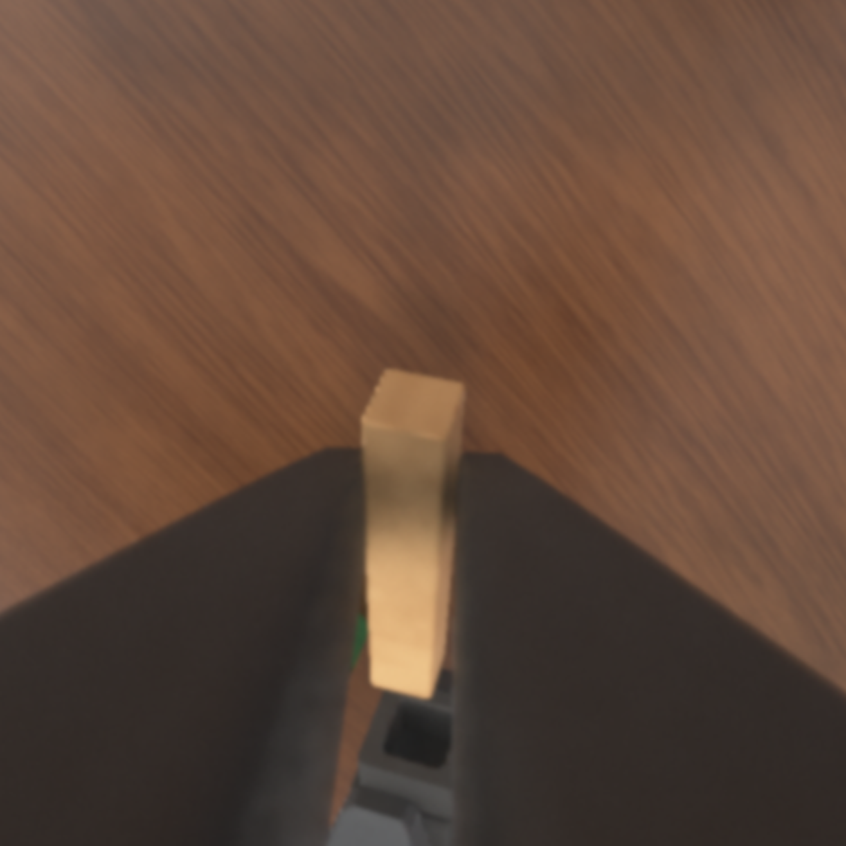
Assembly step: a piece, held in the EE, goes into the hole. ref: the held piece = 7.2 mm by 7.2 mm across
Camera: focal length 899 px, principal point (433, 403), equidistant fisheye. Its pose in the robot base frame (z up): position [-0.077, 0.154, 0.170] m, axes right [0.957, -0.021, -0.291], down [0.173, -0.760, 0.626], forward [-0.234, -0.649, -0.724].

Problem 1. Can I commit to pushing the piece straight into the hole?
Not yet. Roll the piece 2° clockwise, as seen from its rear end. Move the piece 2 mm right and 4 mm to the near side. Then push it straight in.

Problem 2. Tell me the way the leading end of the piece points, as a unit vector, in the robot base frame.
[-0.06, -1.00, -0.02]

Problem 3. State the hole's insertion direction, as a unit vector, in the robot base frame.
[-0.06, -1.00, -0.04]

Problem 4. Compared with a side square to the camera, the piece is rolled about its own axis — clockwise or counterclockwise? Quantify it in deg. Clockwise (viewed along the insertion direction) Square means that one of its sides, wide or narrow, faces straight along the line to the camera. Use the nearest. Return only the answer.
15° clockwise

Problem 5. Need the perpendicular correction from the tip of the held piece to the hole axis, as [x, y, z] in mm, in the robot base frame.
[2.7, -0.3, 3.0]

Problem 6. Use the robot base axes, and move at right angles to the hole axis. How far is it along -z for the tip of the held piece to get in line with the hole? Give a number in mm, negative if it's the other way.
-3

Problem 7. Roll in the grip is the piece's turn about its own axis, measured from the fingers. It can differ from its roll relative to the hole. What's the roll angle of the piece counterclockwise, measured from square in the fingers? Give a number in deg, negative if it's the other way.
-13

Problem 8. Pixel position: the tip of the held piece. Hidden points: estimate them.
(408, 667)

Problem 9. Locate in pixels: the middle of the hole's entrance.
(421, 732)

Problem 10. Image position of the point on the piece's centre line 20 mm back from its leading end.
(410, 567)

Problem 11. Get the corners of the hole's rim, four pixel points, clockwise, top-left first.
(400, 696), (461, 713), (443, 769), (380, 750)

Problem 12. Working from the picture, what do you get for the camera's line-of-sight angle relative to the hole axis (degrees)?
25

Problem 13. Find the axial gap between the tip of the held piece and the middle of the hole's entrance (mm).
11

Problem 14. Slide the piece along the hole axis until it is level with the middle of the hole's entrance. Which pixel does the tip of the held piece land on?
(408, 707)
